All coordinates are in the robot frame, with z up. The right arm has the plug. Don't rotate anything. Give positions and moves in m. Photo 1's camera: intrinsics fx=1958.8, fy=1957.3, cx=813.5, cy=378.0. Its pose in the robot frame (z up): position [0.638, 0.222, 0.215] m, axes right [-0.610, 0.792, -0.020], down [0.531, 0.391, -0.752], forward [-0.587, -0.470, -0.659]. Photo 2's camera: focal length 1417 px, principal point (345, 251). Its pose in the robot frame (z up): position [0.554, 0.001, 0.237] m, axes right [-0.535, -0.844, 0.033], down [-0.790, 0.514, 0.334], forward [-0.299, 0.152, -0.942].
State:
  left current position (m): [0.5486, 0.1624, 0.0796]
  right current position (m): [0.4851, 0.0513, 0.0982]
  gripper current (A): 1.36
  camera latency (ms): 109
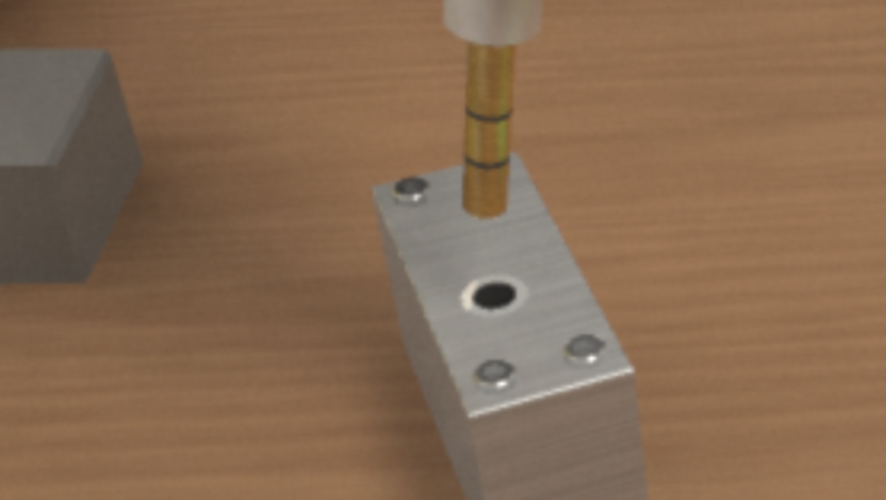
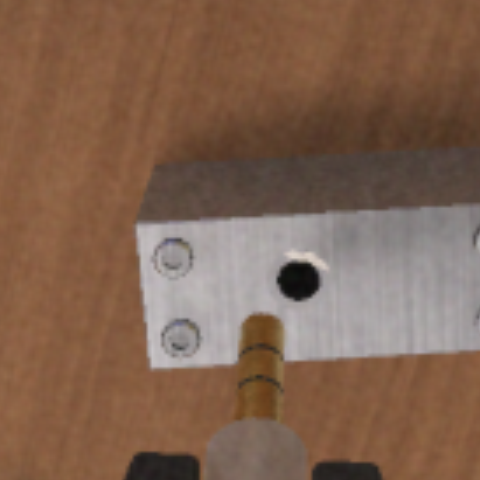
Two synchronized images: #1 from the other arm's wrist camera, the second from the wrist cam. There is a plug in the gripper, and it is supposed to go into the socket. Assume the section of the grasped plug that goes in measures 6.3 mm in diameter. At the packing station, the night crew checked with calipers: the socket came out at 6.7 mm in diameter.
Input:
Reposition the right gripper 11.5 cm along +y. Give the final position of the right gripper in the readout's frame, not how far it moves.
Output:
[0.4851, 0.1663, 0.0982]
